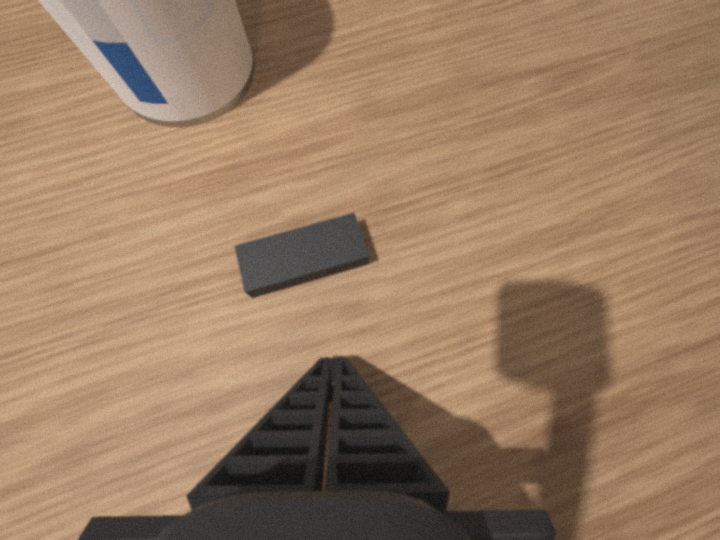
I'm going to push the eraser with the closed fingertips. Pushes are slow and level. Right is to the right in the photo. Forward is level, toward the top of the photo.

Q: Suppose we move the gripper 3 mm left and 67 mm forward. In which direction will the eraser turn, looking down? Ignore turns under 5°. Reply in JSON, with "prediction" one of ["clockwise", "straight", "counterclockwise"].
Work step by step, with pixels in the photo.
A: The push goes from [333, 366] to [329, 216].
In the photo, it goes mostly up.
The center of mass is at [303, 255].
The push's line passes right of the center of mass.
Pushing up, right of the center of mass, turns it counterclockwise.
Answer: {"prediction": "counterclockwise"}

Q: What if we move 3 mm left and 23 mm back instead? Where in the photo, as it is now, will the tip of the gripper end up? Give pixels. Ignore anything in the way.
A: [326, 427]
